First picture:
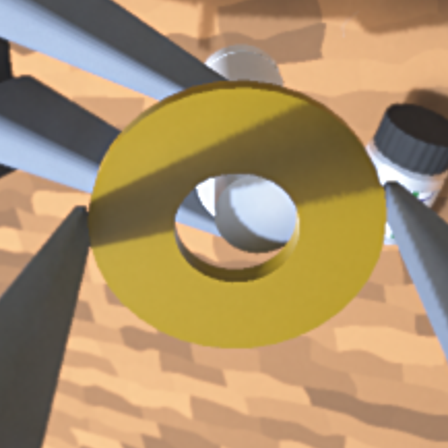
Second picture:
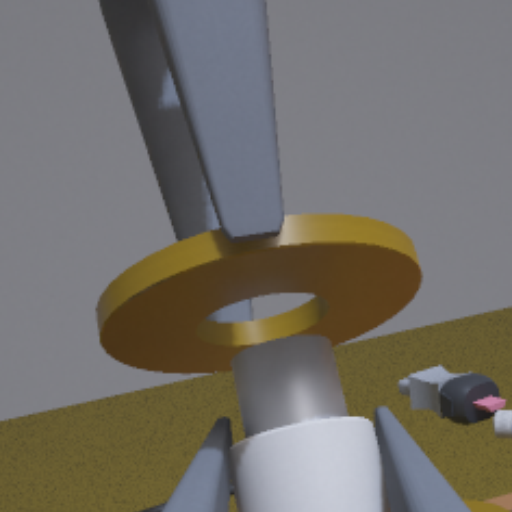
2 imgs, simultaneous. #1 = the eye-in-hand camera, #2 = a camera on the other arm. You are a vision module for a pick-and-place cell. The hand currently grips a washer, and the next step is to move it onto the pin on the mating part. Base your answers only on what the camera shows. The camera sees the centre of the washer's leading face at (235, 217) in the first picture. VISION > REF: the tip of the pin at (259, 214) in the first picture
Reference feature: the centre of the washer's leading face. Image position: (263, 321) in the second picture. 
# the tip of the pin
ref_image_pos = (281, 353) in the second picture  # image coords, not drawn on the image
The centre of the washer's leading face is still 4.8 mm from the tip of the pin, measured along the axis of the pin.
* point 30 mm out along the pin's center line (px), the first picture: (274, 311)
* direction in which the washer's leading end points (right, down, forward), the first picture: [0.01, -0.41, 0.91]
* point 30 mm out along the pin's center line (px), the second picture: (248, 201)
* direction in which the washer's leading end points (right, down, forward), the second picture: [0.19, 0.95, -0.25]
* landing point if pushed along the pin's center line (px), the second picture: (268, 347)
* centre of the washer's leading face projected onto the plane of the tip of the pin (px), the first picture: (234, 205)
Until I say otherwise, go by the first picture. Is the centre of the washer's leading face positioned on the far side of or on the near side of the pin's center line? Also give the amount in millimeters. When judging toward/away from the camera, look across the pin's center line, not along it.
near side, 2.8 mm
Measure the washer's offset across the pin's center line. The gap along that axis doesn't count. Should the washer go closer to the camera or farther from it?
Farther
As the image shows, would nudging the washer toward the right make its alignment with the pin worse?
No
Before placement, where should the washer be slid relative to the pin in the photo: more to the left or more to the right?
It should be slid more to the right.
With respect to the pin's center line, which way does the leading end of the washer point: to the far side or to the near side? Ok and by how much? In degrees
0°
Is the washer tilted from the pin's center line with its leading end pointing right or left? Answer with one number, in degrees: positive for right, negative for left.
0
